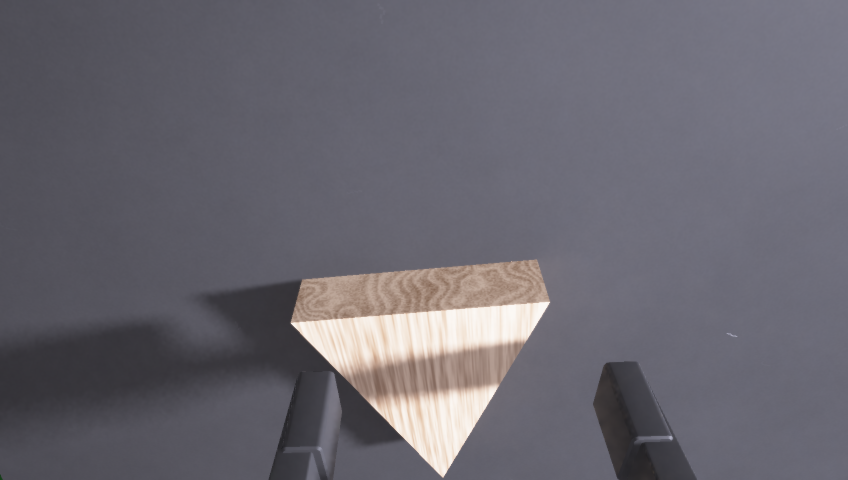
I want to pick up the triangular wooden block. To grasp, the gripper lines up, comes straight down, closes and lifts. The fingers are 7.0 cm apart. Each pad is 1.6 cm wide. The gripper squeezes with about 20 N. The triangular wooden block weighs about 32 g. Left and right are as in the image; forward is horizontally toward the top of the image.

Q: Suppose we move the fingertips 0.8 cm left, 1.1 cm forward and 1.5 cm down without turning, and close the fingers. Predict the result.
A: A finger hits the triangular wooden block on the way in.
